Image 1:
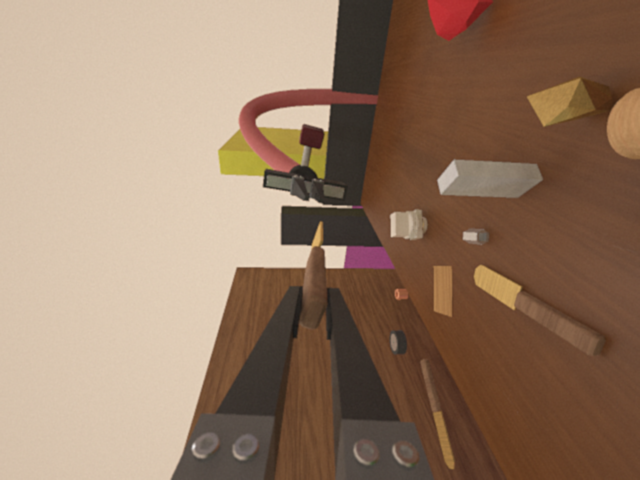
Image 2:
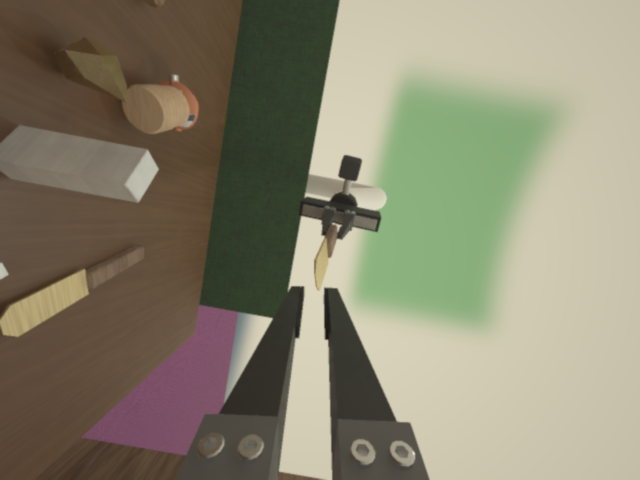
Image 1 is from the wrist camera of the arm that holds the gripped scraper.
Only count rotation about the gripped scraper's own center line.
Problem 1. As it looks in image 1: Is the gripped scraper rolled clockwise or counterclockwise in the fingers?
Clockwise
